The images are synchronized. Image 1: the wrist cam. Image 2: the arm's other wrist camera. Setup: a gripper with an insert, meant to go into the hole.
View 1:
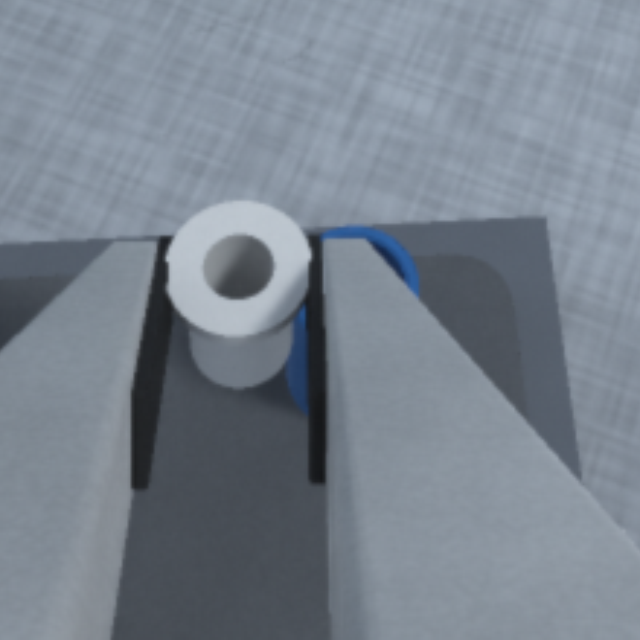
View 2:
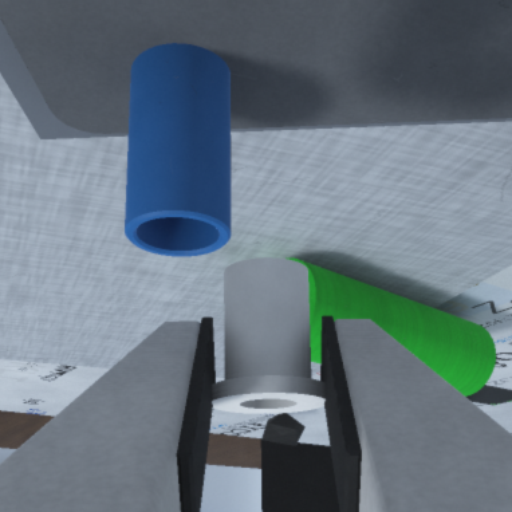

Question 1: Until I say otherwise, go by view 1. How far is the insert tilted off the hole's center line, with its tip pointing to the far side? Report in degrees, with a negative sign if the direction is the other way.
-2
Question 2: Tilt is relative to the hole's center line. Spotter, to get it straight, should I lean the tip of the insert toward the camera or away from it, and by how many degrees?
Away from the camera, 2°
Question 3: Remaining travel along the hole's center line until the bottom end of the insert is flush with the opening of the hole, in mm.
10 mm
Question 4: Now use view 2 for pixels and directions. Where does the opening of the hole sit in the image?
(178, 236)
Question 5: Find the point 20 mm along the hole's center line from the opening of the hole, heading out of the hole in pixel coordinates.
(175, 372)
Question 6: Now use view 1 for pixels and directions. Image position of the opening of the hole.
(354, 284)
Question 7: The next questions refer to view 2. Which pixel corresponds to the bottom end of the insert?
(266, 272)
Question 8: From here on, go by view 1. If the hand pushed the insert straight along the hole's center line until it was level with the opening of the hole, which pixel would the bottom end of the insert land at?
(242, 373)
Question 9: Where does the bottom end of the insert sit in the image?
(241, 339)
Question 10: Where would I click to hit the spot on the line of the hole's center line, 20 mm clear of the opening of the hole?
(362, 207)
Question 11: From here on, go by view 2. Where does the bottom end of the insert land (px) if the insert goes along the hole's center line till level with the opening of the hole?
(265, 202)
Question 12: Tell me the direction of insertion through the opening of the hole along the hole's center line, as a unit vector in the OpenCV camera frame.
[-0.01, -0.96, 0.27]
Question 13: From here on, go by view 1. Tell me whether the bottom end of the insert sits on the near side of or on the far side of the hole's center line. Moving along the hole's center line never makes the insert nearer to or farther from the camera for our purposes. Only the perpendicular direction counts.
near side
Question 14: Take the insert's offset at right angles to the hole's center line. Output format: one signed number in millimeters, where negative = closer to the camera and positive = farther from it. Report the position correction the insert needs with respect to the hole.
11
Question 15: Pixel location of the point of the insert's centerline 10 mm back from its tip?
(239, 297)
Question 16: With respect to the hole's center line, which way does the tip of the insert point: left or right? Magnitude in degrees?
0°
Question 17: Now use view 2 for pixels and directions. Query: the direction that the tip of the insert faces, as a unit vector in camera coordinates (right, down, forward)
[-0.02, -0.97, 0.23]
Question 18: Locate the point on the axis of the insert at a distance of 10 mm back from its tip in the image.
(267, 349)
